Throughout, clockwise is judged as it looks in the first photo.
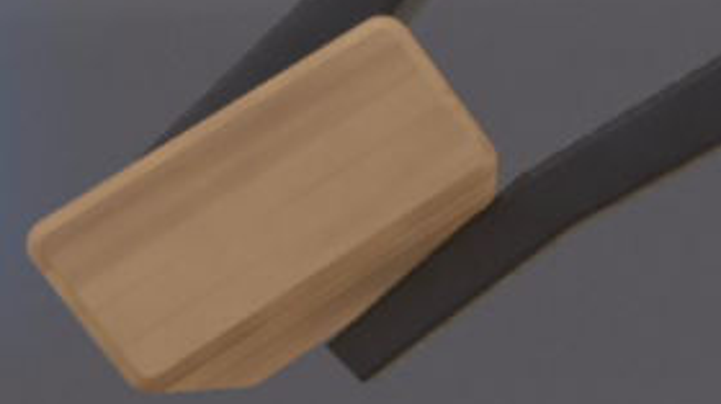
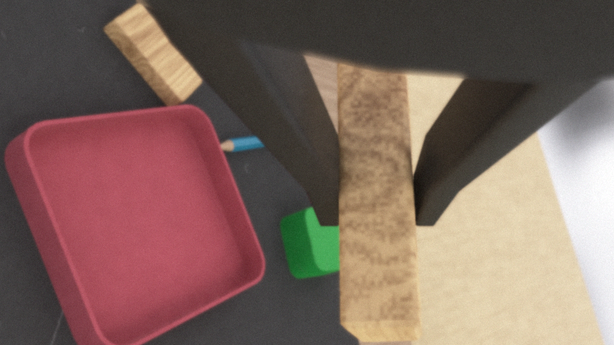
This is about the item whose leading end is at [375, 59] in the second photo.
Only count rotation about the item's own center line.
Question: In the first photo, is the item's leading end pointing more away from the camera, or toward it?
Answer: Toward
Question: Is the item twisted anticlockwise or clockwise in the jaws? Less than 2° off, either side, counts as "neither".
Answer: Clockwise
